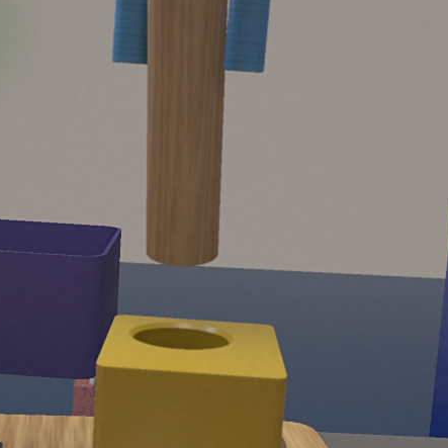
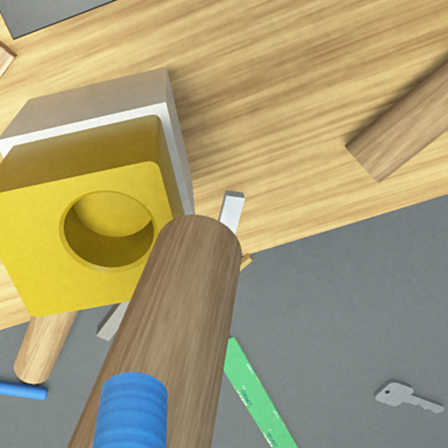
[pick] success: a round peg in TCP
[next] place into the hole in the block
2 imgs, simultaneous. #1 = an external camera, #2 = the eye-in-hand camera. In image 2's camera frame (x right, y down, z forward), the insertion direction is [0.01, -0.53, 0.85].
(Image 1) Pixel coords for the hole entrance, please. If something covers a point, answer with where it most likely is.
(181, 335)
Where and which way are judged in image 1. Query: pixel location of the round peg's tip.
(182, 252)
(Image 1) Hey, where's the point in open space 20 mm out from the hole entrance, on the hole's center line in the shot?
(185, 273)
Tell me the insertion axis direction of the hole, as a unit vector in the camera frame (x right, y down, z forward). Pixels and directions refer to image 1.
[-0.05, 0.99, 0.16]
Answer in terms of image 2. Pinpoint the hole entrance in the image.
(108, 233)
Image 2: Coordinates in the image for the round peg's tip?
(198, 251)
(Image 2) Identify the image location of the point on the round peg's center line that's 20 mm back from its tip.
(184, 298)
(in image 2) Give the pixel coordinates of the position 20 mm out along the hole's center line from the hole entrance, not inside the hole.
(101, 271)
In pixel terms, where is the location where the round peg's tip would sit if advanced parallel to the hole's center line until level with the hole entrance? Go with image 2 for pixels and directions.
(194, 212)
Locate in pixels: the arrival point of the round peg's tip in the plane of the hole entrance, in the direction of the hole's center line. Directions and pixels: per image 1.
(178, 313)
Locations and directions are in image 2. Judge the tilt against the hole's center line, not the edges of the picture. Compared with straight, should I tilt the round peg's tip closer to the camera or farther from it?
Farther from the camera.
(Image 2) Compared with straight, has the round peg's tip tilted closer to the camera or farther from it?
Closer to the camera.
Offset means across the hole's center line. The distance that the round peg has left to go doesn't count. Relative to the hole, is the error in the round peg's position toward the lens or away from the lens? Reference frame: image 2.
Toward the lens
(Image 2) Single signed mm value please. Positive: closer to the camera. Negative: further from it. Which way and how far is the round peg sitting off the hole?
10.4
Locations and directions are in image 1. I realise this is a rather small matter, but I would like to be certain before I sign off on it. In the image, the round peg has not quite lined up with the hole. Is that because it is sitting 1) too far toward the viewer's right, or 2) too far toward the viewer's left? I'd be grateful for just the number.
2
